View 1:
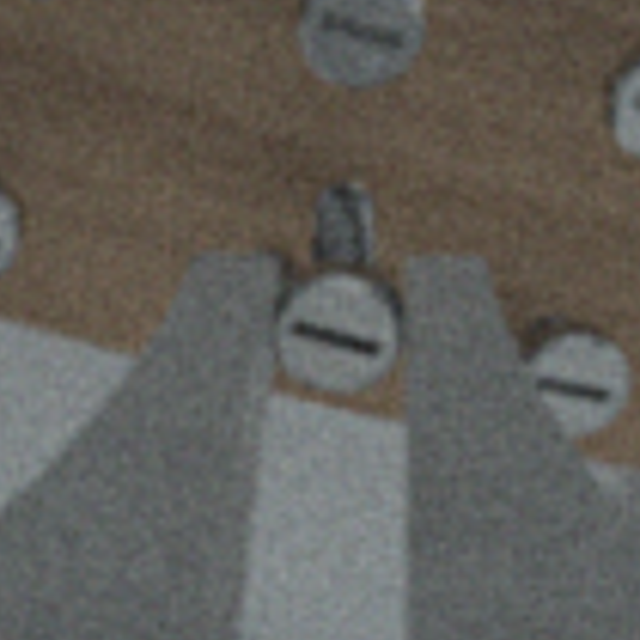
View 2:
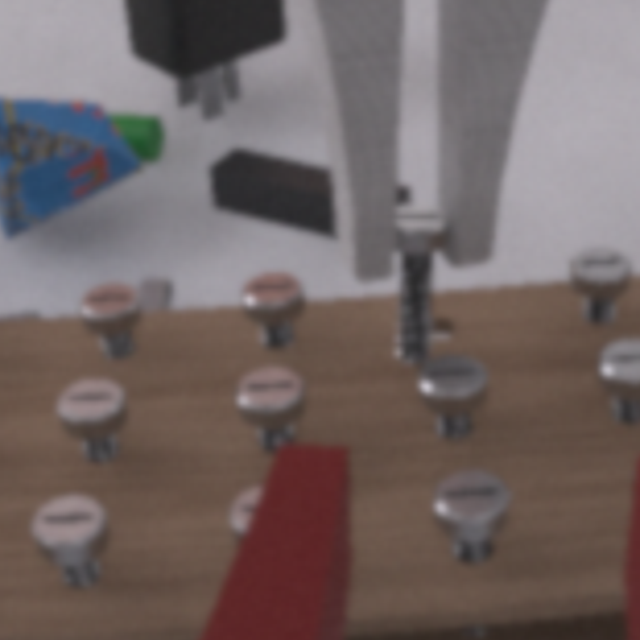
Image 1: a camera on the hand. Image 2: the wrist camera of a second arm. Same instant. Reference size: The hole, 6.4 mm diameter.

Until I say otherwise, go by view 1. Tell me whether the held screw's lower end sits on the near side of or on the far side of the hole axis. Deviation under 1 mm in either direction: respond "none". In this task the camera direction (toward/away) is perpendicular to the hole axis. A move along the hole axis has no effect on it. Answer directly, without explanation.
Near side

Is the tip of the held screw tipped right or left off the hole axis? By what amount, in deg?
Right, 6 degrees

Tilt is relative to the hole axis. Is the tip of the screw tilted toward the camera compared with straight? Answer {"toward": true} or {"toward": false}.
{"toward": true}
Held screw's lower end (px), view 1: (346, 209)
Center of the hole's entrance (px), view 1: (267, 276)
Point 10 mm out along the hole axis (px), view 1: (270, 315)
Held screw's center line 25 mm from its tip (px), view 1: (337, 323)
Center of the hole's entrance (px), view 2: (439, 327)
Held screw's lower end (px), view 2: (414, 357)
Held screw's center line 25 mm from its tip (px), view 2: (416, 232)
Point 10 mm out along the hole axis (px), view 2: (437, 282)
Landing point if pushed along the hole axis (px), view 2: (414, 359)
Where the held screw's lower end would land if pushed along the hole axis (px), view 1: (346, 207)

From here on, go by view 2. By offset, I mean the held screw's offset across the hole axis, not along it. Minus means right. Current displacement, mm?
5 mm

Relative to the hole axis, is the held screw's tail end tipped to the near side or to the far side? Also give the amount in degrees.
Far side, 5 degrees
